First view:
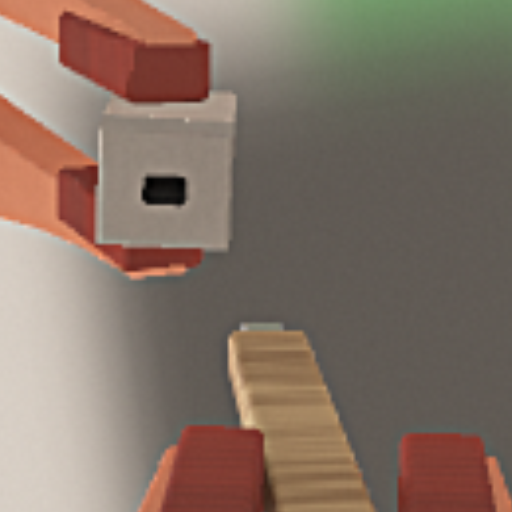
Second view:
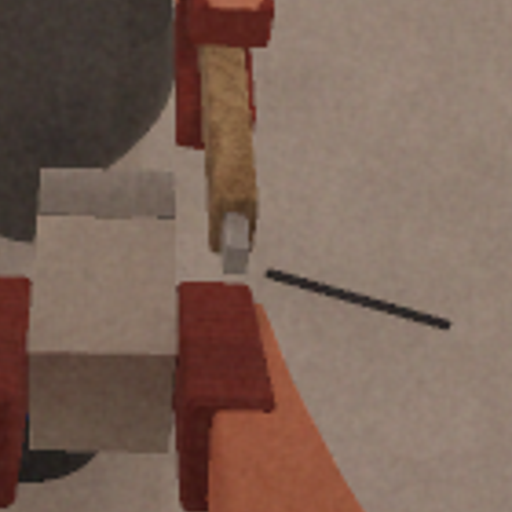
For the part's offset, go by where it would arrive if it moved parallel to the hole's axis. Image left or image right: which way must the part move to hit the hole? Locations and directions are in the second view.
Image left
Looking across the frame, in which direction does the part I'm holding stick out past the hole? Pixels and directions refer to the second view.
To the right.
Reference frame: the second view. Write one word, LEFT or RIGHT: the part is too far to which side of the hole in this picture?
RIGHT
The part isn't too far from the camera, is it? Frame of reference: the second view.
Yes, it is.
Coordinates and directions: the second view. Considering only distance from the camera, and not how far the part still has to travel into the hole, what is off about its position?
It is too far from the camera
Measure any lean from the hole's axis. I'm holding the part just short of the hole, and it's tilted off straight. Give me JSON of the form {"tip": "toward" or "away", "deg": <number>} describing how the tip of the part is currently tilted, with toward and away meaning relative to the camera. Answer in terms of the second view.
{"tip": "toward", "deg": 6}
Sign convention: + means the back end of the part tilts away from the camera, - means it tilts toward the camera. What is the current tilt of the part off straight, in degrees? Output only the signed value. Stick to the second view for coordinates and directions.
+6
